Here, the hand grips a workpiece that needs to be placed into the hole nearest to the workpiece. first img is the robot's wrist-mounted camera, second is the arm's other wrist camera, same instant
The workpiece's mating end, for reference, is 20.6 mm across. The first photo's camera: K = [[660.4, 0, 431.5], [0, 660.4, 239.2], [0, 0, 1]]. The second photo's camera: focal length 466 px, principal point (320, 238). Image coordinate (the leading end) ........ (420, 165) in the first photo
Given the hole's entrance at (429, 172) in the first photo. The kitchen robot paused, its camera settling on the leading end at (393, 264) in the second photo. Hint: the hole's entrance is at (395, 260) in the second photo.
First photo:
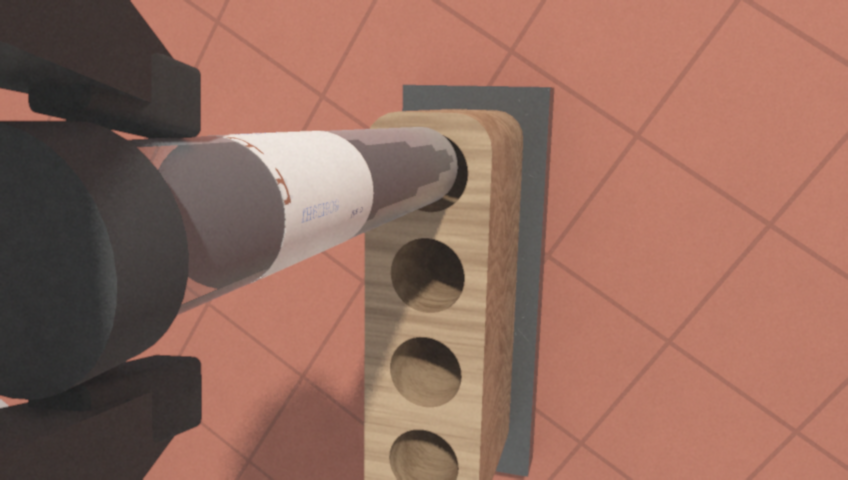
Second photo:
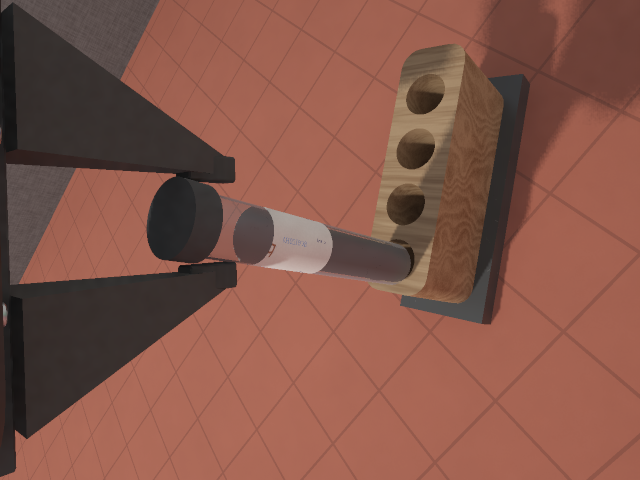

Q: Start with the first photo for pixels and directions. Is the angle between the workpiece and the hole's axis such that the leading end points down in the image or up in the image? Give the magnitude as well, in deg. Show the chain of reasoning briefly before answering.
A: Leading end at (420, 165)
50 mm back along its center line: (347, 182)
If it were straight, that would be at (347, 188)
The difference has a component of 5.5 px up in the image
At about 5.1 px/mm, that's 5.5 / 5.1 = 1.1 mm
Its rear end leans asin(1.1 / 50) = 1° that way, so its leading end points down in the image
Answer: 1 degree down
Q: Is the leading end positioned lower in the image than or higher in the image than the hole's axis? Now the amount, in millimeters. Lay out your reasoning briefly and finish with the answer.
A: Leading end at (420, 165), hole at (429, 172)
Gap along the axis ≈ 3.4 mm
Pushed straight in, it lands at (424, 164)
Its miss has a component of 9.3 px up in the image
Scale that way ≈ 3.67 px/mm
Offset = 9.3 / 3.67 = 2.5 mm
Answer: 2.5 mm higher
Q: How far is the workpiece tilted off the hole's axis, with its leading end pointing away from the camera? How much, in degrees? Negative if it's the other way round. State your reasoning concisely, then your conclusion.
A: Leading end at (420, 165)
50 mm back along its center line: (347, 182)
If it were straight, that would be at (347, 188)
The difference has a component of 1.6 px closer to the camera
At about 4.64 px/mm, that's 1.6 / 4.64 = 0.3 mm
Its rear end leans asin(0.3 / 50) = 0° that way
Answer: 0
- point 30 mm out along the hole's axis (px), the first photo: (393, 185)
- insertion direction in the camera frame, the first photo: [0.27, -0.20, 0.94]
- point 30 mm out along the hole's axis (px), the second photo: (361, 251)
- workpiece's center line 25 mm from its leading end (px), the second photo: (365, 258)
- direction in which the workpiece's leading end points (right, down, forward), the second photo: [0.63, 0.15, 0.76]
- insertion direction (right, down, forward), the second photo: [0.63, 0.17, 0.76]
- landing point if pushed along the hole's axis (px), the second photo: (396, 265)
